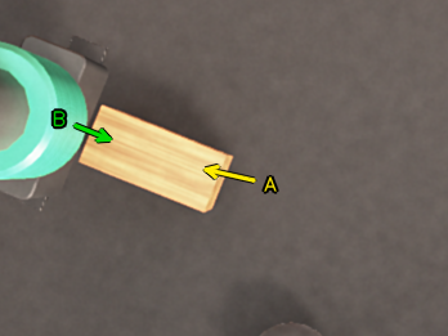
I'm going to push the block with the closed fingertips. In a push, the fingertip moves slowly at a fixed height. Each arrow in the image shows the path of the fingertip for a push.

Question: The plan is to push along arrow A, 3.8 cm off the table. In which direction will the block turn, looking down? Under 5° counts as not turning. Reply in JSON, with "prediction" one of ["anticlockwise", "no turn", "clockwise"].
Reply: {"prediction": "no turn"}
